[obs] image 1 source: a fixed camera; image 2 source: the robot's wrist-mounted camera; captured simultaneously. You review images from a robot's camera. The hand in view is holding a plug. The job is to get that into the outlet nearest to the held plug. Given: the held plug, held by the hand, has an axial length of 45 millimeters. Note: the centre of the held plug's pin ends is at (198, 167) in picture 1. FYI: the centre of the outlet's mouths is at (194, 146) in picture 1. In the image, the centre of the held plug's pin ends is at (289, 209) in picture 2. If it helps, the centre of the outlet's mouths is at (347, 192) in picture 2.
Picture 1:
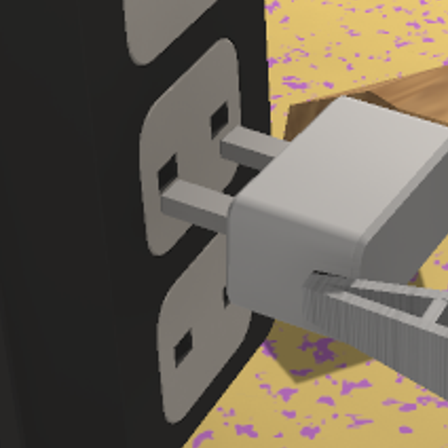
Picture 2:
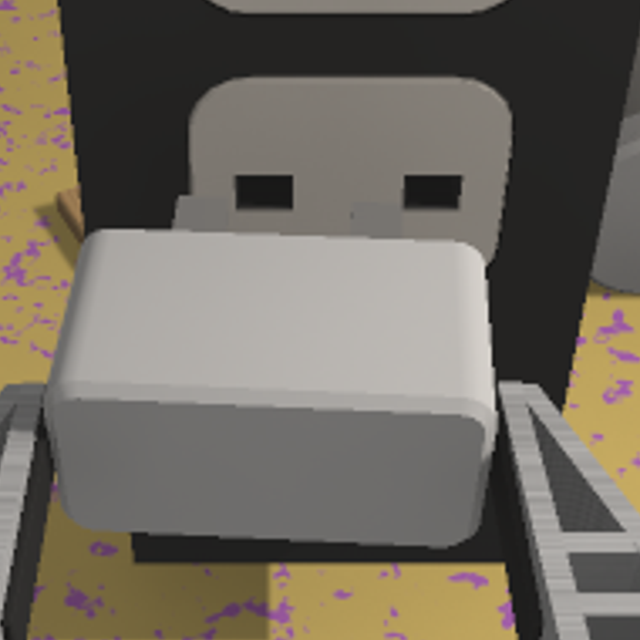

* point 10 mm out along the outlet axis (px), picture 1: (240, 155)
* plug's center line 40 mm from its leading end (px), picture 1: (387, 228)
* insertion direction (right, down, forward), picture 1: [-0.93, -0.21, 0.29]
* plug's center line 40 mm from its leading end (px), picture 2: (270, 441)
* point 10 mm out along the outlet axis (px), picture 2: (351, 237)
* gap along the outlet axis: 5 mm
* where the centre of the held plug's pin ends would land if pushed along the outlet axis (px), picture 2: (289, 189)
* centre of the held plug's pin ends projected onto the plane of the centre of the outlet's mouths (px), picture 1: (175, 162)
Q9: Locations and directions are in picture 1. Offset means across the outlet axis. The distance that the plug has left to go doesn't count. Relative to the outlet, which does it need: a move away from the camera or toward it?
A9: away
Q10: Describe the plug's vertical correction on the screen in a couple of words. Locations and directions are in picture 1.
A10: Move it up
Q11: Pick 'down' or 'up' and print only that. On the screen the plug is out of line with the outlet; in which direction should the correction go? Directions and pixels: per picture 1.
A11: up
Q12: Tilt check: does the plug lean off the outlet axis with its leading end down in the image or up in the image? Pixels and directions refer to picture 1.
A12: up
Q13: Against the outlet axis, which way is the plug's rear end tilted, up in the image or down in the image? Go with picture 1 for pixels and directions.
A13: down
